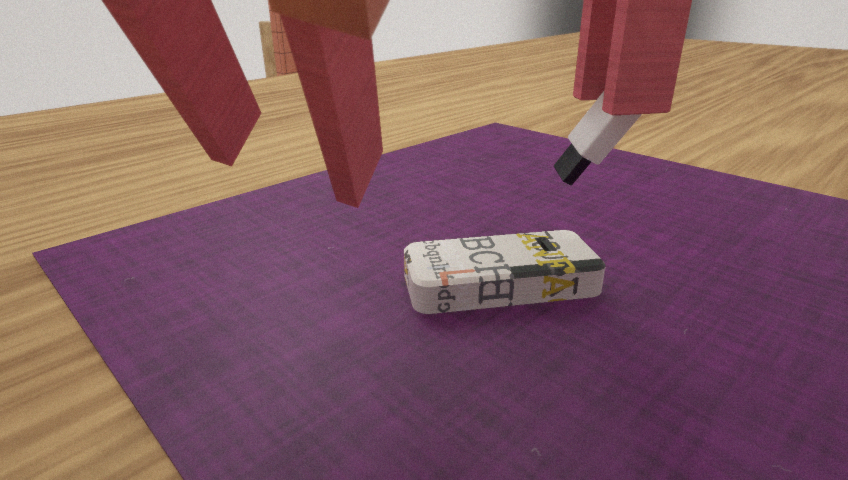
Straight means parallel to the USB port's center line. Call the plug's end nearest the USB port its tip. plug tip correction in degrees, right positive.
32

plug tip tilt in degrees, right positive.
-32

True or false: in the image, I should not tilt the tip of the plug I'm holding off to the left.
True

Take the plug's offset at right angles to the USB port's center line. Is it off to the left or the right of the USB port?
right

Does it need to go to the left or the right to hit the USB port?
left

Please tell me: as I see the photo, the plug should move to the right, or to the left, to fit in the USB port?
To the left

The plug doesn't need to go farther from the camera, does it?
No, it doesn't.

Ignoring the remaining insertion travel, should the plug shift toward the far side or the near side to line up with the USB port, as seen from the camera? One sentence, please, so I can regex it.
It should shift toward the near side.
